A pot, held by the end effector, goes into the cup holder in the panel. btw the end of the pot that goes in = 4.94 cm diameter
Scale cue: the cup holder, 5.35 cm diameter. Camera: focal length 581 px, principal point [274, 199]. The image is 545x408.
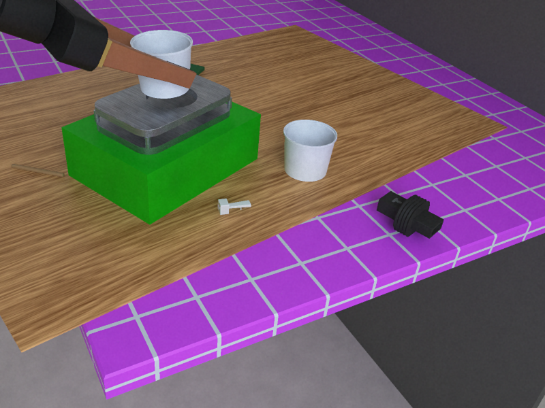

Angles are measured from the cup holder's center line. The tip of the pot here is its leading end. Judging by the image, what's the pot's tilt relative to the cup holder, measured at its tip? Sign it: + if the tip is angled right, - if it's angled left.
2°

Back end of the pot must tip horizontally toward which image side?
Right

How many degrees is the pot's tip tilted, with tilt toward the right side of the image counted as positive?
2°

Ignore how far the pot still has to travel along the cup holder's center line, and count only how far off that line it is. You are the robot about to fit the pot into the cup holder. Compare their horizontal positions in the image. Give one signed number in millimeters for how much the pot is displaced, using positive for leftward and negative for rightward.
+6.5 mm
